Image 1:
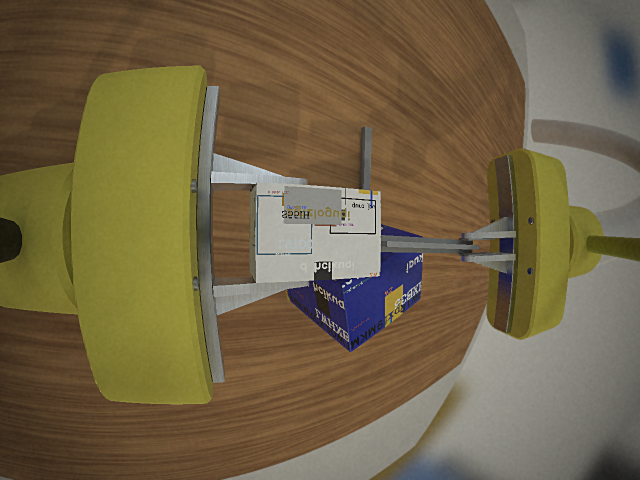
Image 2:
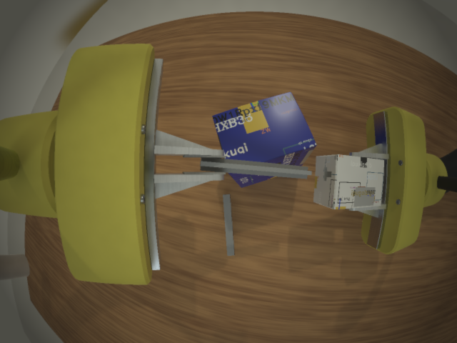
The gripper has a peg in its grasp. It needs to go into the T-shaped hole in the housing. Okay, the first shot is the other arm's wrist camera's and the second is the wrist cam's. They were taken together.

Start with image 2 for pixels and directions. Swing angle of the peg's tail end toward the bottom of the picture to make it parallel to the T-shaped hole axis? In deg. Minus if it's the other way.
2

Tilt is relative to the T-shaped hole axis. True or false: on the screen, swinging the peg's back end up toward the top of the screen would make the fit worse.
True

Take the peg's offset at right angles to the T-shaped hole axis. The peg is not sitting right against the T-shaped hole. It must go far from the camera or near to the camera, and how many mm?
Near to the camera, by 6.9 mm.

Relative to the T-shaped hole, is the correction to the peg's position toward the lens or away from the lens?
Toward the lens

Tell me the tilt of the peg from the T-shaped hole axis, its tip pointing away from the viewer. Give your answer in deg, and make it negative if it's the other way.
2

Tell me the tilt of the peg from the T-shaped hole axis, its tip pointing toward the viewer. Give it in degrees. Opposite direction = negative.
-2
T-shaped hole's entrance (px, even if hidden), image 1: (369, 243)
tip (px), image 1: (382, 243)
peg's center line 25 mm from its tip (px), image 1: (419, 245)
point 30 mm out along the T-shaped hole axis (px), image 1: (416, 243)
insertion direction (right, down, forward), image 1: [-0.94, 0.00, -0.34]
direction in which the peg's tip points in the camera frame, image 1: [-0.95, -0.04, -0.31]
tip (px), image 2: (308, 173)
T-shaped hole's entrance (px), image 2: (327, 174)
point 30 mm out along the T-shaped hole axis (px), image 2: (290, 172)
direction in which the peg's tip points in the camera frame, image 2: [0.99, 0.08, 0.11]
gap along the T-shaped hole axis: 12.2 mm
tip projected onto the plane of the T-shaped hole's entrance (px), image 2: (322, 173)
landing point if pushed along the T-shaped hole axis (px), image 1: (362, 243)
